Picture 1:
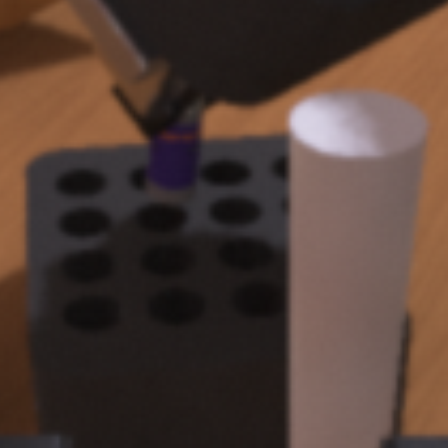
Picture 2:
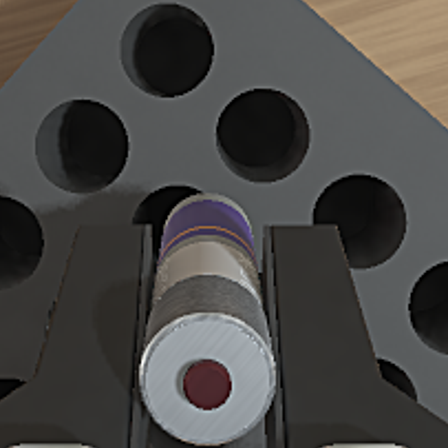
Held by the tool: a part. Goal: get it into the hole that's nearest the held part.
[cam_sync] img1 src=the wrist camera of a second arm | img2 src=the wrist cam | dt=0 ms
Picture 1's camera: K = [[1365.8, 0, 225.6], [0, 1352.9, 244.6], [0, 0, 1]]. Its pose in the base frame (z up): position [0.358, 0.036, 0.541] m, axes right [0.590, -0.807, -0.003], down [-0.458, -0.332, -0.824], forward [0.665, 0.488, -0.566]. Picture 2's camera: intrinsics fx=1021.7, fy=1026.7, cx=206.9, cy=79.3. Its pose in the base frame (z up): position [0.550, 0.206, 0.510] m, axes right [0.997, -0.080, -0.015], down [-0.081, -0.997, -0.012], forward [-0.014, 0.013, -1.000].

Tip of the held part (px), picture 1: (171, 191)
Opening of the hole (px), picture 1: (160, 216)
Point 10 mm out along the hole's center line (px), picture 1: (159, 176)
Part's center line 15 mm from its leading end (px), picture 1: (176, 131)
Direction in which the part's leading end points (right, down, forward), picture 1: [-0.09, 0.79, 0.61]
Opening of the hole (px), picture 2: (177, 232)
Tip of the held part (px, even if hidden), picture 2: (207, 236)
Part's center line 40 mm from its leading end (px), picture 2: (207, 361)
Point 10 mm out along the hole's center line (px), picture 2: (173, 244)
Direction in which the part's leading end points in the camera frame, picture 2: [0.00, -0.10, 1.00]
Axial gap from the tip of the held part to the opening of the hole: 5 mm
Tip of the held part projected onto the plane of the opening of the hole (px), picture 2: (208, 230)
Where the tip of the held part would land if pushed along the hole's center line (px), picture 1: (172, 209)

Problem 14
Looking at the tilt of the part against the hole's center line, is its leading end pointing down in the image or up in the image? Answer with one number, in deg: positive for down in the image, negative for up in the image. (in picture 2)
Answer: -6

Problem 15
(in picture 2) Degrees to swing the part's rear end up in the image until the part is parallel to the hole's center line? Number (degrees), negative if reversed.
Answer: 6

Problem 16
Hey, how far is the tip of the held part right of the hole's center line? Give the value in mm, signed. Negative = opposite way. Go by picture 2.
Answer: 4

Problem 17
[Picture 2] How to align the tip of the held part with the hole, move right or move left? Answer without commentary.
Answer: Left

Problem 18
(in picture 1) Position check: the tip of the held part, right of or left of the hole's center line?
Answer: Right

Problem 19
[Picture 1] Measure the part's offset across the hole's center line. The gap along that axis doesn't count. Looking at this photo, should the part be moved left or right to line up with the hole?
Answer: It should be moved left.
